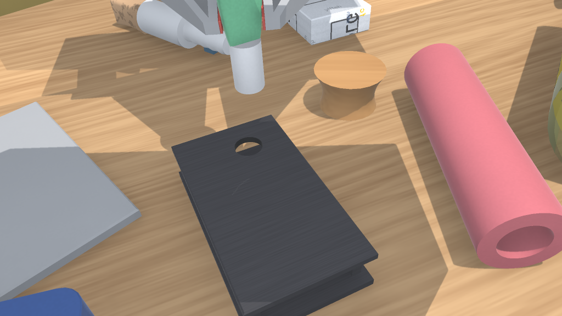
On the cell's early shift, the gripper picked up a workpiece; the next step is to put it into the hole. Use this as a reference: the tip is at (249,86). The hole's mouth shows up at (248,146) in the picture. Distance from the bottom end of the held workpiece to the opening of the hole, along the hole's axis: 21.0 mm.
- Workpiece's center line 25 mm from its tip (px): (240,8)
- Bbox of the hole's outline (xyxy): [234, 137, 262, 155]
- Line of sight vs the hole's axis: 49 degrees
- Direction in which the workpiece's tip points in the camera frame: [0.05, 0.73, 0.68]
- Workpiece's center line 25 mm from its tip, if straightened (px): (240,7)
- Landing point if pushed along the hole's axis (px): (256,137)

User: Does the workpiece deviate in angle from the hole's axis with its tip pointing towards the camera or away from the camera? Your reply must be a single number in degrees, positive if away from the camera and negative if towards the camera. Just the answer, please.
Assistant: 0

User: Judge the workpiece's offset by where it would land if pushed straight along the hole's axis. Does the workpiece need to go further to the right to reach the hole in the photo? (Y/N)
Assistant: N

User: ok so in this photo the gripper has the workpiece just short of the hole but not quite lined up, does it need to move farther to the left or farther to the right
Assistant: farther to the left

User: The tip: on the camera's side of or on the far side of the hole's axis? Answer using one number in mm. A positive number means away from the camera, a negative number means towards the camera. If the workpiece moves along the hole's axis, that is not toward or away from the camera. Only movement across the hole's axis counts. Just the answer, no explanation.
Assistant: +3.9

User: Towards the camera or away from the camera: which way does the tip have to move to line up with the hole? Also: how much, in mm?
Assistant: Towards, 3.9 mm

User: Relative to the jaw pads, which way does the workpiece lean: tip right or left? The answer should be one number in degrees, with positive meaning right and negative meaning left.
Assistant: 0

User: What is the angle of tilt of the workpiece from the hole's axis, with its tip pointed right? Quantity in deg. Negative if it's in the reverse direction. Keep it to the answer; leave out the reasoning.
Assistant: 0
